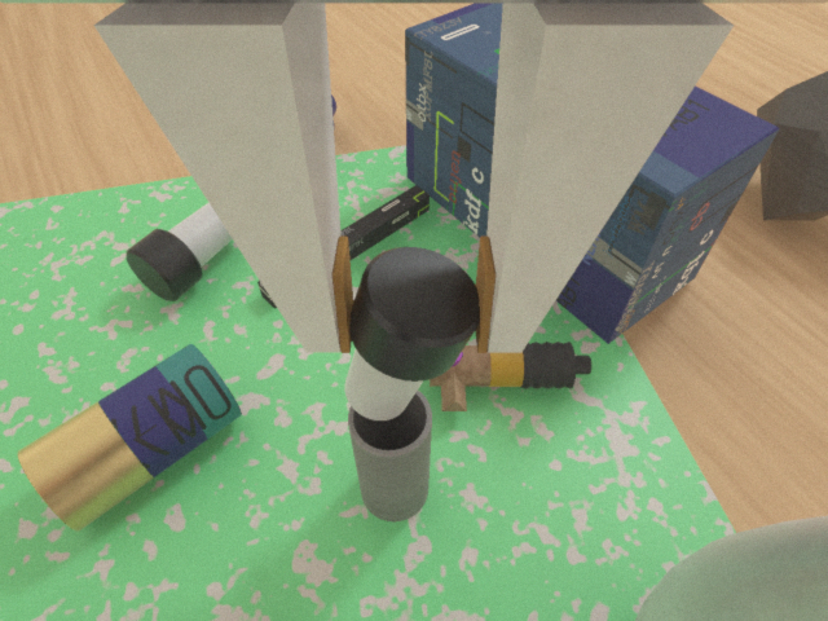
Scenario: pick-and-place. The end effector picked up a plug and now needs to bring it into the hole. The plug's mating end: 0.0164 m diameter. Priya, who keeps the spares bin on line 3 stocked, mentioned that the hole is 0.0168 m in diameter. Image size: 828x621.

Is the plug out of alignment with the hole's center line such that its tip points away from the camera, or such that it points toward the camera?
away

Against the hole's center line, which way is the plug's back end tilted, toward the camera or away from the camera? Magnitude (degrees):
3° toward

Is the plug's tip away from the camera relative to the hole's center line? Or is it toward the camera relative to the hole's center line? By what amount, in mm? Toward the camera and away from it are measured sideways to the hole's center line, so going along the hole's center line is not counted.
5.5 mm away

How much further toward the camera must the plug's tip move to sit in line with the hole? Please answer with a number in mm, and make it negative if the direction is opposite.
5.5

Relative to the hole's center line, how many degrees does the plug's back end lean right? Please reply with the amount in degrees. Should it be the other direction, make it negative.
16
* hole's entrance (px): [389, 416]
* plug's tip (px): [377, 390]
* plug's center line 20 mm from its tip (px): [399, 343]
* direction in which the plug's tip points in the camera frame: [-0.28, 0.58, 0.76]
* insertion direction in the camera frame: [0.00, 0.62, 0.78]
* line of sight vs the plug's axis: 32°
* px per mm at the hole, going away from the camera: 3.9
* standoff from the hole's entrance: 2.6 mm
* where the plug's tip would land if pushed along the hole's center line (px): [378, 396]
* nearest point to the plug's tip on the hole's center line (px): [389, 410]
